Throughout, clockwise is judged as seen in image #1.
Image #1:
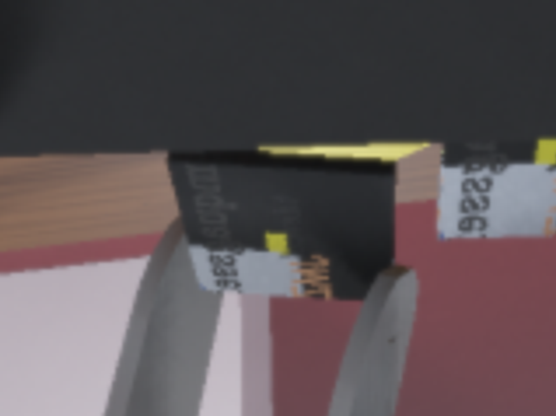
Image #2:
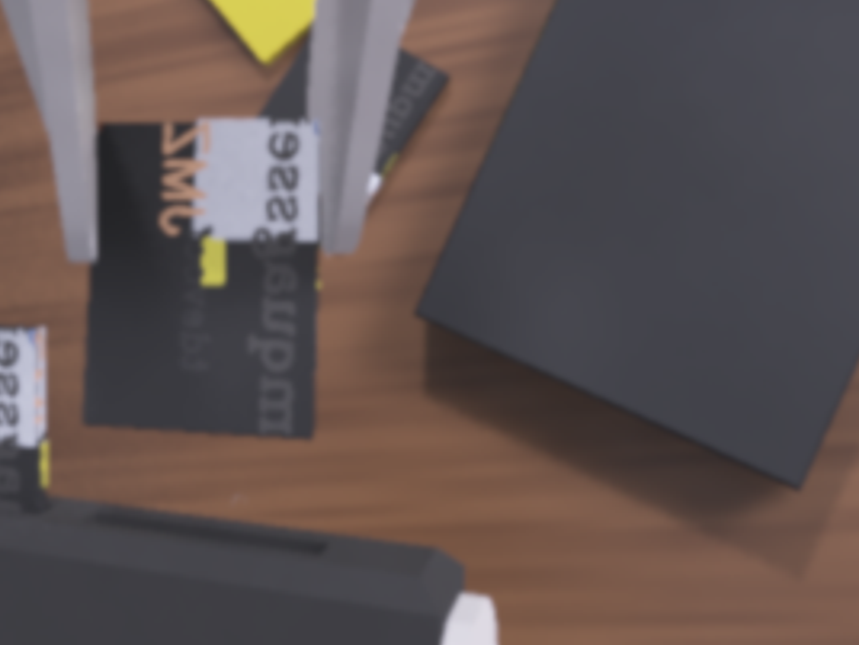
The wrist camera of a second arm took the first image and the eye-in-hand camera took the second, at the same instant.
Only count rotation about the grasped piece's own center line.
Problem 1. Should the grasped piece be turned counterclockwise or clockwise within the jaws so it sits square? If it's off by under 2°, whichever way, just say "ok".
clockwise
